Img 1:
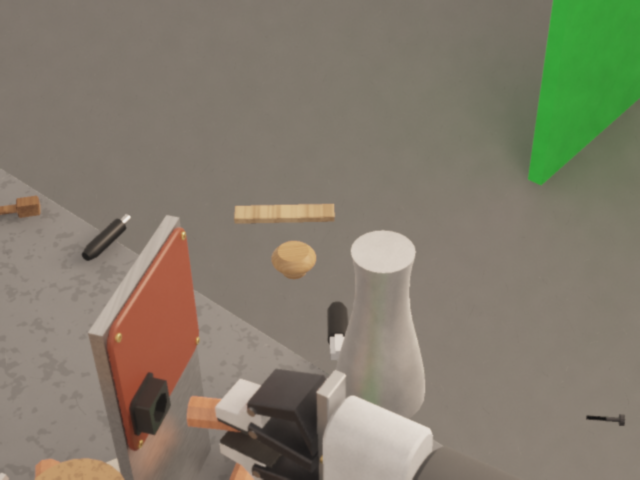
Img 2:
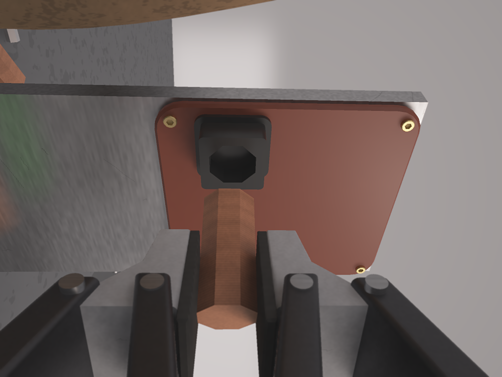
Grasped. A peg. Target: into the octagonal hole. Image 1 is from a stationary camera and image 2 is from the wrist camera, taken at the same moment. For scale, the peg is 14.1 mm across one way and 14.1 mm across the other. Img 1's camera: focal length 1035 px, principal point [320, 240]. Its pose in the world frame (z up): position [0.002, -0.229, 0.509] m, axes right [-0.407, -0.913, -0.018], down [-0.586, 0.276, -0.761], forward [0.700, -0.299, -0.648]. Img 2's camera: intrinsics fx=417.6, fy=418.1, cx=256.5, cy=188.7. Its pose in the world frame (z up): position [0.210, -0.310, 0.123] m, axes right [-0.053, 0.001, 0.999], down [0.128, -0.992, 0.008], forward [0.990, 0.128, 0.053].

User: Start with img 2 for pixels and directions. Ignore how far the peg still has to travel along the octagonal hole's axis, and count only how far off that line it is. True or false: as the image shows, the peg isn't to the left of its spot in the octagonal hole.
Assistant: False

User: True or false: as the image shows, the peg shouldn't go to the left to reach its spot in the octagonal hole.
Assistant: True

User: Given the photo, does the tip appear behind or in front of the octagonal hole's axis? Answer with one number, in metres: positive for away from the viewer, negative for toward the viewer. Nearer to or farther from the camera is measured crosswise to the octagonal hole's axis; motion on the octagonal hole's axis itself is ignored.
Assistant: 0.003

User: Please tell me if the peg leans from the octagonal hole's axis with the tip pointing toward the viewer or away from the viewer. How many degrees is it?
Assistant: 9 degrees toward

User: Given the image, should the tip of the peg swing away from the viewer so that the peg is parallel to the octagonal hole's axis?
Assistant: Yes

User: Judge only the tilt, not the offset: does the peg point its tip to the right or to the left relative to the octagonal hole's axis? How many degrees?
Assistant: 0 degrees
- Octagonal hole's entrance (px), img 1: [160, 407]
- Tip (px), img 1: [190, 411]
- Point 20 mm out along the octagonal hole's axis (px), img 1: [198, 416]
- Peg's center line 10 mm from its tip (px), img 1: [210, 413]
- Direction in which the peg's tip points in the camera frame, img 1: [-0.99, -0.08, 0.13]
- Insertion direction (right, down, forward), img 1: [-0.95, -0.18, 0.24]
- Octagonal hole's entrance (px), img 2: [232, 164]
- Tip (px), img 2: [229, 204]
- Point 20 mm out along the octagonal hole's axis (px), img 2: [232, 209]
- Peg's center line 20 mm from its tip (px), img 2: [228, 265]
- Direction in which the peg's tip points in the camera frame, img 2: [-0.03, -0.77, 0.64]
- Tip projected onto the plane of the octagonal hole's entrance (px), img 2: [229, 172]
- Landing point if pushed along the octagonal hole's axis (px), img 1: [163, 404]
